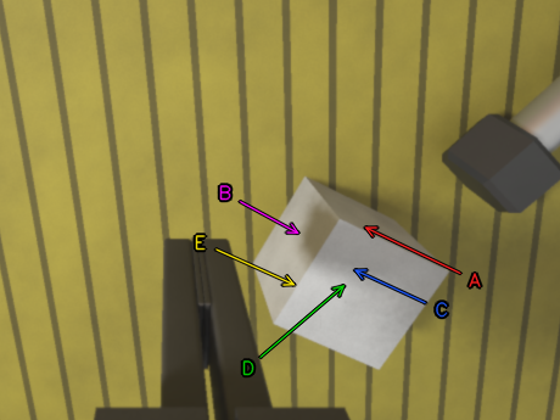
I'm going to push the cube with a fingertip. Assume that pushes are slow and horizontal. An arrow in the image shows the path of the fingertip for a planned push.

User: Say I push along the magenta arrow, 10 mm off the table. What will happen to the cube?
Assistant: It slides along with almost no turn.
